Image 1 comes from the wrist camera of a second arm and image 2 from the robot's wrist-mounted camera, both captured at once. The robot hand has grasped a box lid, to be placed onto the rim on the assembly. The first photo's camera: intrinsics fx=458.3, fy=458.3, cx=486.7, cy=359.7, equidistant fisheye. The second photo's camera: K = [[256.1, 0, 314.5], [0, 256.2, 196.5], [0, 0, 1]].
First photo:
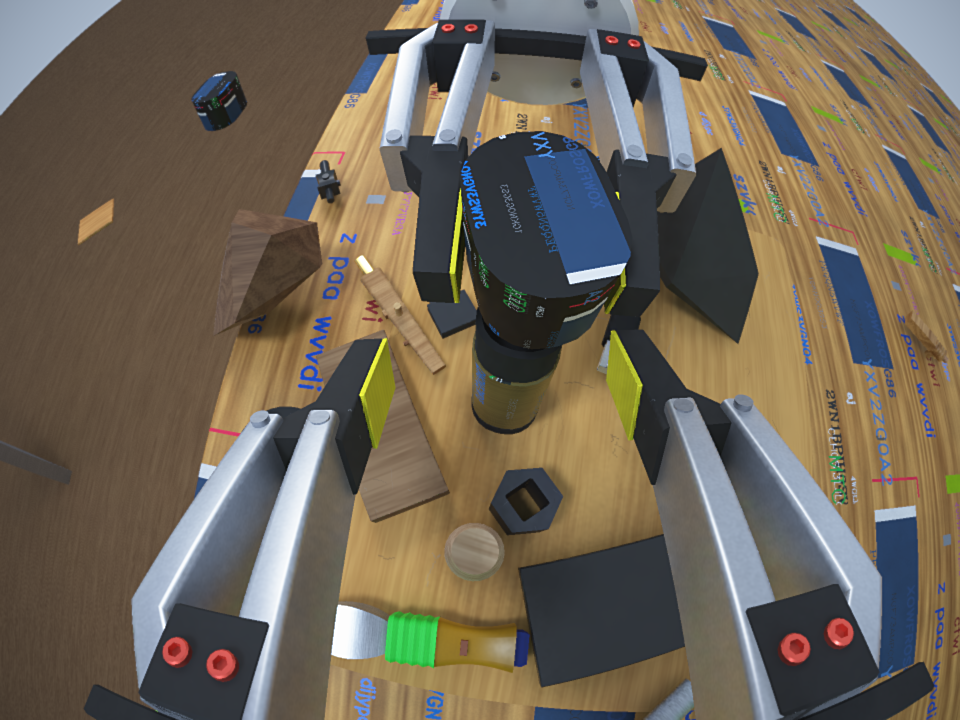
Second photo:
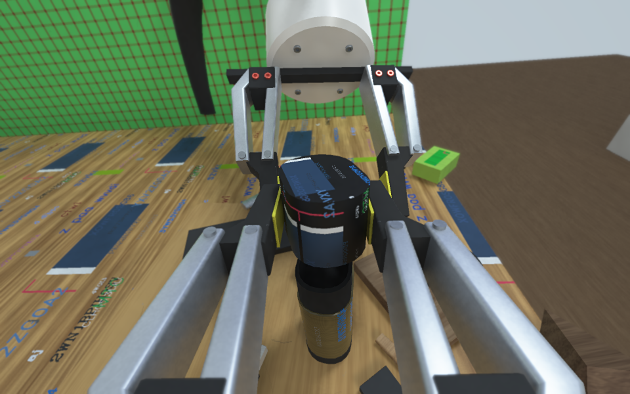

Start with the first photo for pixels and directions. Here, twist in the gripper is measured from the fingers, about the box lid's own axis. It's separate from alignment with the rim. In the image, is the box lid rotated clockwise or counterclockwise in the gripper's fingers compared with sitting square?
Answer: counterclockwise

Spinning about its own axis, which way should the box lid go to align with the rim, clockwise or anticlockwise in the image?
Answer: It should go clockwise.

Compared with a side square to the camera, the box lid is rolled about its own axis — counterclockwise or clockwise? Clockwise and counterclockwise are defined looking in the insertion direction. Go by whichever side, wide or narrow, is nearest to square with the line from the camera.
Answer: Counterclockwise

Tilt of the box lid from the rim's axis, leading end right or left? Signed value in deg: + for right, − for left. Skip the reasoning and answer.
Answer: 0.5

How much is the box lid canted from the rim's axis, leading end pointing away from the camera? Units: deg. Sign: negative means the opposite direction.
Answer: 7.3

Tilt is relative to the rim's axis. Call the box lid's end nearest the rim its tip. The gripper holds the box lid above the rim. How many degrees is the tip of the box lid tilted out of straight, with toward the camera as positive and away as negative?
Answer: -7.3°

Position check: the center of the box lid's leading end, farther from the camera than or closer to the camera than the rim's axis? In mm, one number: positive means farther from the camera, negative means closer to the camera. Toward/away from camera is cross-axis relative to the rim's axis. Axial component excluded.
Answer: -1

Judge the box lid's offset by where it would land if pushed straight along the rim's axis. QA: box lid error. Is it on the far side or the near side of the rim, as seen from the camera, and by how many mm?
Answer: Near side, 1 mm
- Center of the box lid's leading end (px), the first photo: [532, 271]
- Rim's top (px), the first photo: [526, 300]
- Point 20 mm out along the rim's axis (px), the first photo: [534, 263]
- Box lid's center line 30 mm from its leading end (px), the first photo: [543, 209]
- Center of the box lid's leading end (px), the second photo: [323, 233]
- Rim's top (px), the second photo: [324, 258]
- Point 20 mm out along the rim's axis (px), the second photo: [322, 231]
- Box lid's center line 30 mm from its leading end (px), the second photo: [321, 178]
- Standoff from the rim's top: 18 mm
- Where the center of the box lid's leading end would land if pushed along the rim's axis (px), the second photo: [325, 256]
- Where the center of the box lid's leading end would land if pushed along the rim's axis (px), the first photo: [525, 303]

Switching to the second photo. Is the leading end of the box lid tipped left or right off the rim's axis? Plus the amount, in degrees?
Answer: Left, 1.7°
